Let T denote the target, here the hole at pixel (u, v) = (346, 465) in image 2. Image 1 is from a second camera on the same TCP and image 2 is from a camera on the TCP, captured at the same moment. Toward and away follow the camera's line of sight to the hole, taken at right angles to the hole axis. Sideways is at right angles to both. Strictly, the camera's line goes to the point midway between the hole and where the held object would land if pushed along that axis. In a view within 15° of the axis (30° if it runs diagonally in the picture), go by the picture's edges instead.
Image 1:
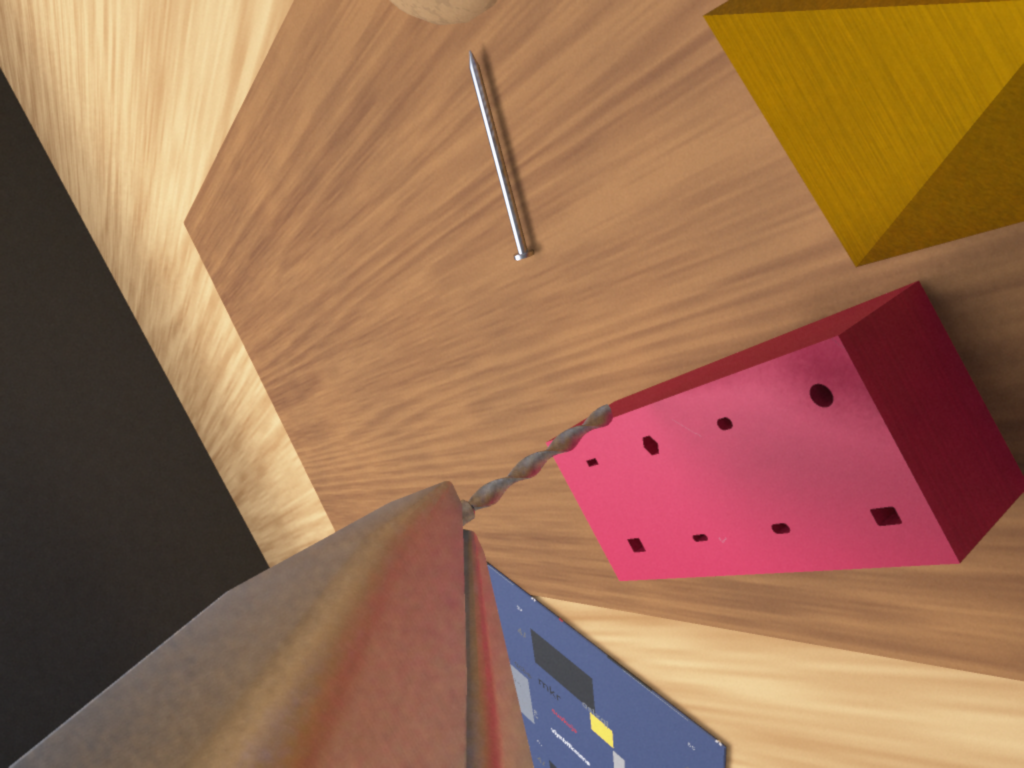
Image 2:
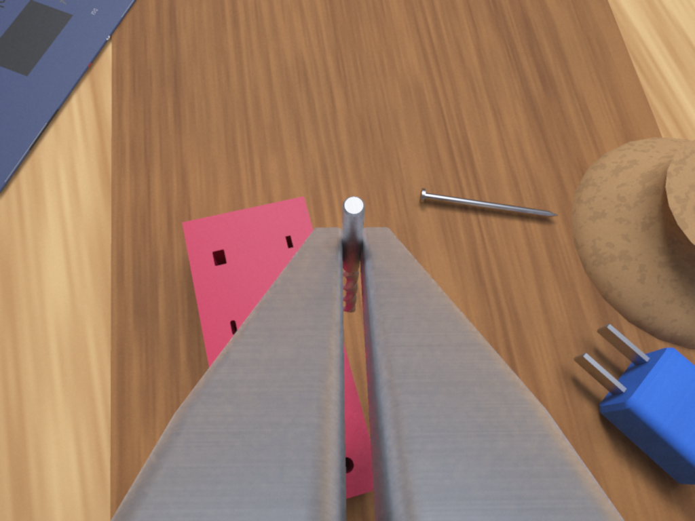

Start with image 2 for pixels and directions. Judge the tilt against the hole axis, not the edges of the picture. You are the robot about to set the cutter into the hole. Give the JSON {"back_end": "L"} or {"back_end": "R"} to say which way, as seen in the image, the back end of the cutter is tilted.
{"back_end": "L"}
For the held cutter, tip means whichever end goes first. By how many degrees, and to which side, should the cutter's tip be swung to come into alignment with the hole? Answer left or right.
3.0 degrees, left
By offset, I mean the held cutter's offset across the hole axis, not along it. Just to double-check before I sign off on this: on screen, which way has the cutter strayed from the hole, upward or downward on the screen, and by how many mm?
Upward, 39 mm
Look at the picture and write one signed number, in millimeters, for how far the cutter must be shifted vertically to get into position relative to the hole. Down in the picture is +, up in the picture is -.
+39 mm
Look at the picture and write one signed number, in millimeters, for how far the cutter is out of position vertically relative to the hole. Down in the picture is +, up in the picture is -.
-39 mm
